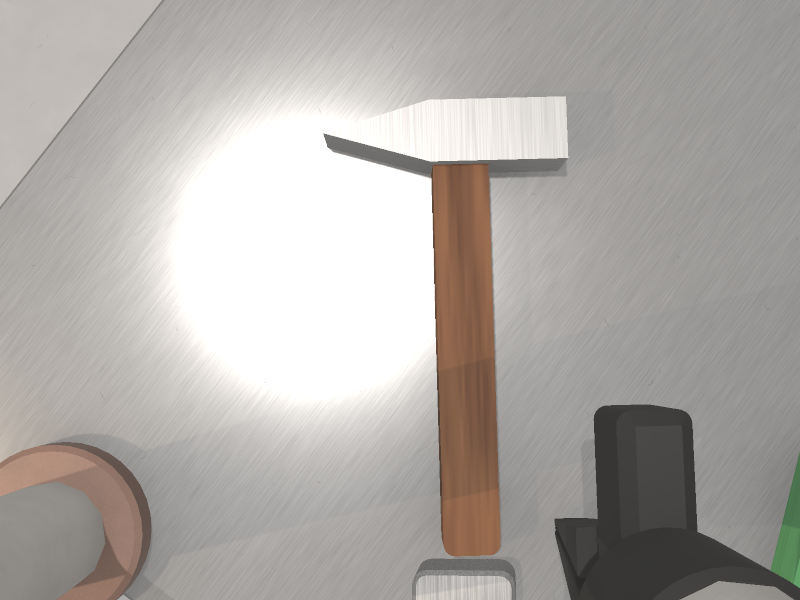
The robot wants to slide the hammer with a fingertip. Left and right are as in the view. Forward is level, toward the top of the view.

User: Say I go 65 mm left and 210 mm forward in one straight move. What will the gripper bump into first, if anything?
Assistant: The hammer
